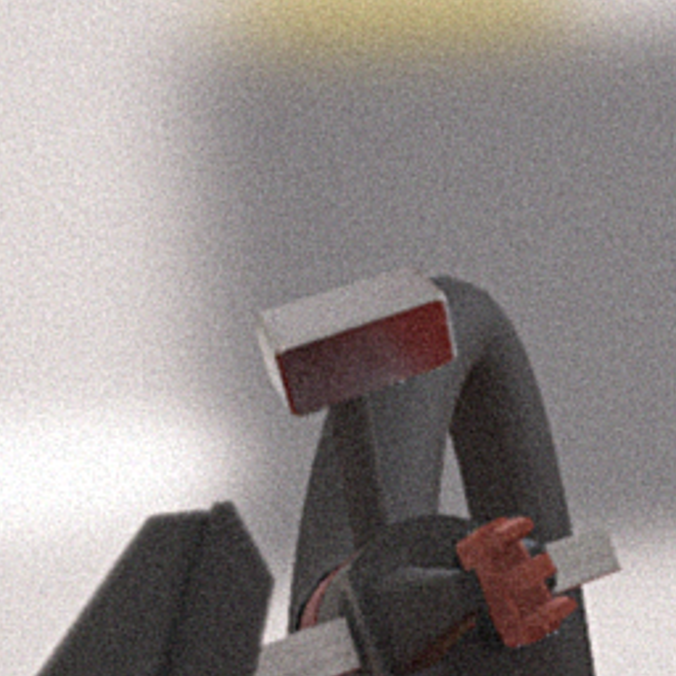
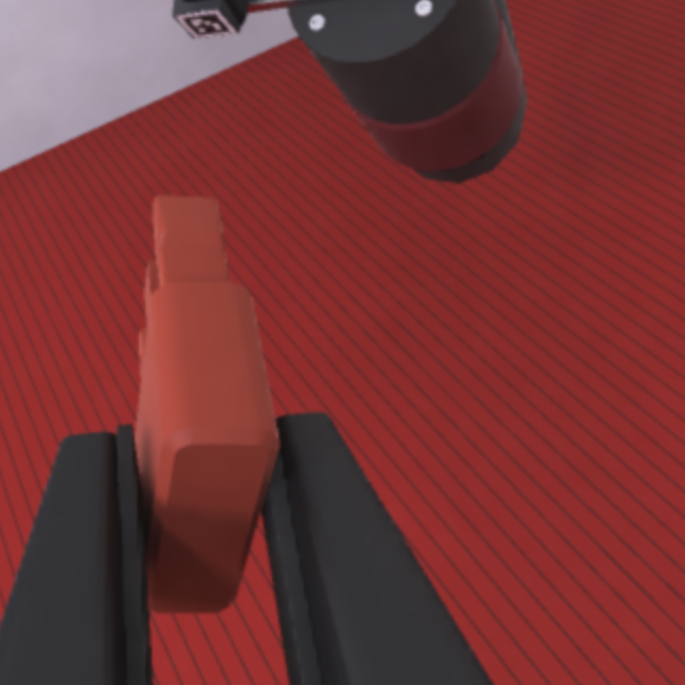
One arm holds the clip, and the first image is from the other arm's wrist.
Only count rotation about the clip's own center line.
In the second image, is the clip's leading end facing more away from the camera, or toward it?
Away
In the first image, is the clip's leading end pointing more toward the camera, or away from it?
Toward
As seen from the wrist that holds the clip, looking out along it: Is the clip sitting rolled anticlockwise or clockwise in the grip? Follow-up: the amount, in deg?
9° clockwise
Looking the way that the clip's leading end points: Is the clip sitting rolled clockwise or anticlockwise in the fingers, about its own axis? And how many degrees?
9° clockwise
